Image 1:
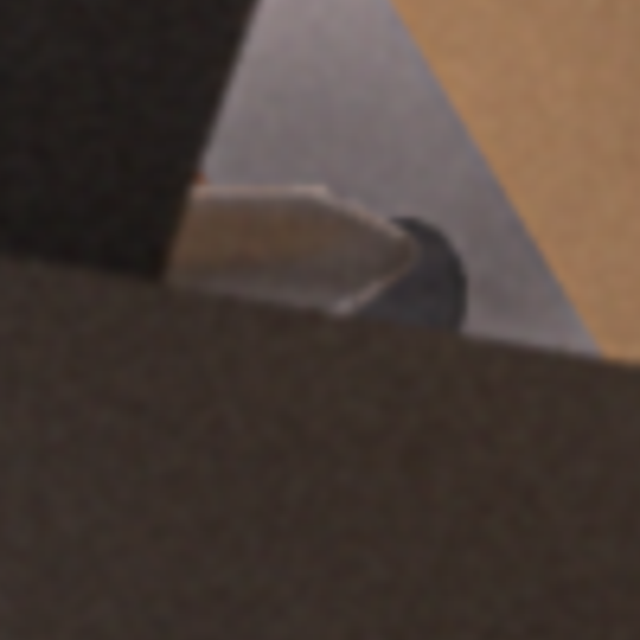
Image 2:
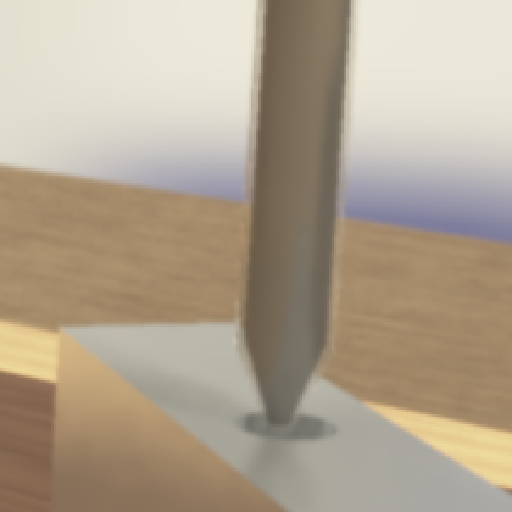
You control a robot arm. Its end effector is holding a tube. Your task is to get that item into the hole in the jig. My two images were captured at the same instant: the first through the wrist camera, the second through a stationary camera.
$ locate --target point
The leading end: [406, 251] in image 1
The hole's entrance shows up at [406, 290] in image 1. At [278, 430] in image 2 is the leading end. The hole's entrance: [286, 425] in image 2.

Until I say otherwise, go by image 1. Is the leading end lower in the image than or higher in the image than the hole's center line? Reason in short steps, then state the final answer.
Leading end at [406, 251], hole at [406, 290]
Gap along the axis ≈ 0.1 mm
Pushed straight in, it lands at [408, 251]
Its miss has a component of 38.1 px toward the top of the picture
Scale that way ≈ 14.08 px/mm
Offset = 38.1 / 14.08 = 2.7 mm
=> higher

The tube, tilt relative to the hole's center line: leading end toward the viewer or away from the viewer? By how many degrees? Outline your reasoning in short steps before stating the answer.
Leading end at [406, 251]
20 mm back along its center line: [186, 258]
If it were straight, that would be at [186, 258]
The difference has a component of 0.0 px toward the viewer
At about 10.46 px/mm, that's 0.0 / 10.46 = 0.0 mm
Its rear end leans asin(0.0 / 20) = 0° that way
=> 0°

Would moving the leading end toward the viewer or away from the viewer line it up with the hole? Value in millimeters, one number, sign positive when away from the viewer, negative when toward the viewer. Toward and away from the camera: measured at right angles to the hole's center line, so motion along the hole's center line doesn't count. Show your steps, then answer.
Image 1: leading end at [406, 251], hole at [406, 290]
Image 2: leading end at [278, 430], hole at [286, 425]
Let g be the gap along the axis, d the offset away from image 1's camera, and s the offset downward in image 1
s ≈ -2.7 mm
In image 1 it looks -0.2 mm out along the axis: 0.68 g + 0.74 d + 0.01 s = -0.2
In image 2 it looks -0.6 mm out along the axis: 0.96 g - 0.03 d + 0.26 s = -0.6
Solving: g = 0.1 mm, d = -0.3 mm
=> 0.3
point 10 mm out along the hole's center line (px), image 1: [300, 294]
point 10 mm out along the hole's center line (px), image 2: [292, 331]
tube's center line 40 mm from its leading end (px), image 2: [305, 37]
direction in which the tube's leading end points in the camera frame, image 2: [-0.03, 0.98, 0.20]
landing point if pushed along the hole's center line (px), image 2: [278, 432]
